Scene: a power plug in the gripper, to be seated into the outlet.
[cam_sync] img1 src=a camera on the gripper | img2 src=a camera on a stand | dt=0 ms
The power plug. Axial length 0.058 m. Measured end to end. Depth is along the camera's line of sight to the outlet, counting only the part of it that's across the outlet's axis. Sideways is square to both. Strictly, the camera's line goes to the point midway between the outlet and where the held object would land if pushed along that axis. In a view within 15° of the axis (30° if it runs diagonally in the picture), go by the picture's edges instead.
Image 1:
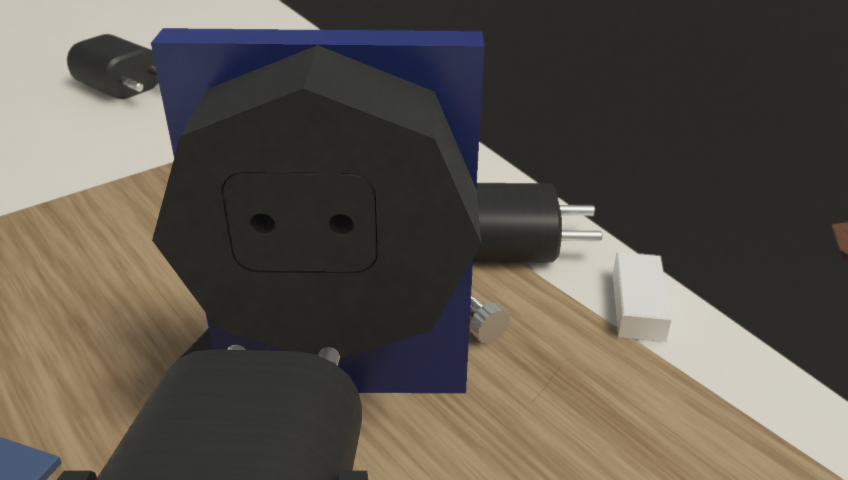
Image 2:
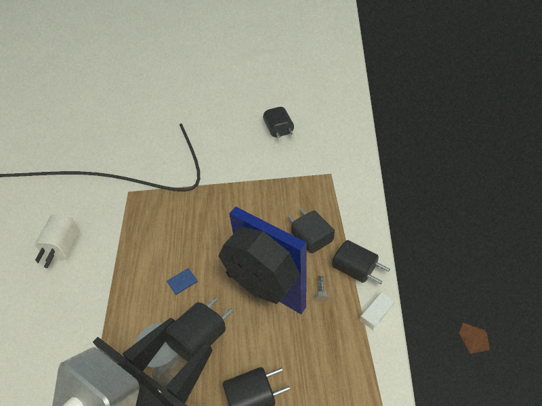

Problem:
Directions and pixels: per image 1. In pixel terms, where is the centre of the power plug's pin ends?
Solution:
(283, 353)
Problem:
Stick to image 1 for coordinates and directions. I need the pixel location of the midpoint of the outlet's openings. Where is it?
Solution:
(301, 225)
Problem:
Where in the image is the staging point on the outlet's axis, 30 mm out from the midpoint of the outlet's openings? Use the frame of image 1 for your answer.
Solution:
(281, 304)
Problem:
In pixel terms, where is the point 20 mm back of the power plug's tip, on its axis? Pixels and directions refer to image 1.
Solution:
(259, 412)
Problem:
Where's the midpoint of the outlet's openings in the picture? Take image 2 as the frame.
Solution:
(247, 270)
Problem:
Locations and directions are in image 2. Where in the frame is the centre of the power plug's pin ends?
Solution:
(224, 304)
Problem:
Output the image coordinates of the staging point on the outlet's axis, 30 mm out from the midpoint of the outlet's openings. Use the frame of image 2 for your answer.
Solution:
(228, 293)
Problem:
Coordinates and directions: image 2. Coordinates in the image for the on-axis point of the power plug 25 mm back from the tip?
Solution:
(205, 321)
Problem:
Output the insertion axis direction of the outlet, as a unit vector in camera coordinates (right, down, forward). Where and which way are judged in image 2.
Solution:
[0.57, -0.64, 0.52]
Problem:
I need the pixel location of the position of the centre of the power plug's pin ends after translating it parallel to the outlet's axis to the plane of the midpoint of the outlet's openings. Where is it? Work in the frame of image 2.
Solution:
(249, 274)
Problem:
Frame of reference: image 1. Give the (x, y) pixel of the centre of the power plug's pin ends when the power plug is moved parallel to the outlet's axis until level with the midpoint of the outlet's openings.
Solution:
(308, 245)
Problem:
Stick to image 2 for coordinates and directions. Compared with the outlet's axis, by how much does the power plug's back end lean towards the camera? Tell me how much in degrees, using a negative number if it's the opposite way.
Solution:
9
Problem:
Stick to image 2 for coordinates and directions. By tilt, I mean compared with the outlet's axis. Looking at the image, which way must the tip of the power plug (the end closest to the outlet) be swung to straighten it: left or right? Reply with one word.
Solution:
left
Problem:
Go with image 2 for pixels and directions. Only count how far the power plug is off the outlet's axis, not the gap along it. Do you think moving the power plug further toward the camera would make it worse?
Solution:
No
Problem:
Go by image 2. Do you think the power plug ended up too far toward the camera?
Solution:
No
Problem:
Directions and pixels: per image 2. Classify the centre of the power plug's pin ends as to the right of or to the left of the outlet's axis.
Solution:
right
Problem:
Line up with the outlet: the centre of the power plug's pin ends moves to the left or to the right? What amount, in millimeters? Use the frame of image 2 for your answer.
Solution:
3.5 mm left
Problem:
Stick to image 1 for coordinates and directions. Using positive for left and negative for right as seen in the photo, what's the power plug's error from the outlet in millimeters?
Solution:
-2.7 mm
